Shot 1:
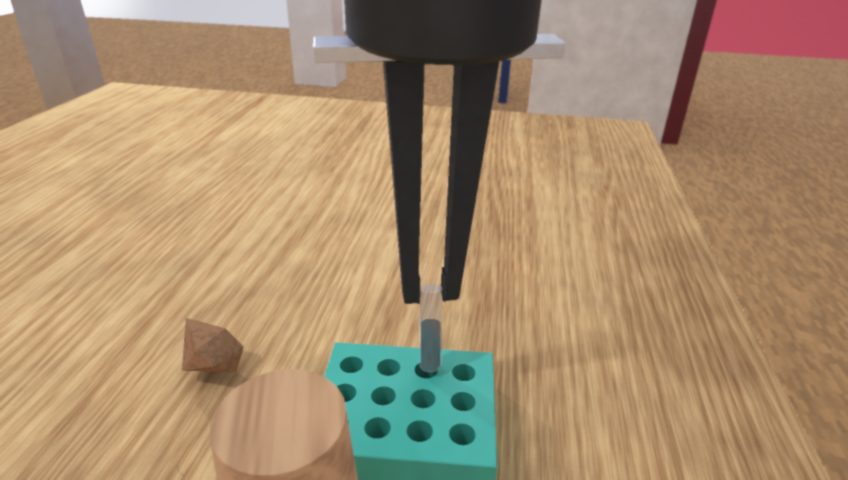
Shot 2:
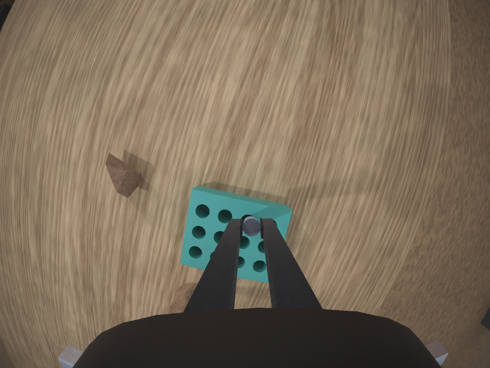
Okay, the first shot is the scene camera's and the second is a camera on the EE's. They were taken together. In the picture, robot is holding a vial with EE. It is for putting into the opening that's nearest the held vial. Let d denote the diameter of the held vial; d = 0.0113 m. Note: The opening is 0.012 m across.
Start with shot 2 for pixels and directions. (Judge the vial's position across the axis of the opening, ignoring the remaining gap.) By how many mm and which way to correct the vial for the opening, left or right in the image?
2 mm left
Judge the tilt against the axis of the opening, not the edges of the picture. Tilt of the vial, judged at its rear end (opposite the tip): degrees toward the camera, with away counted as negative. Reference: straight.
13°
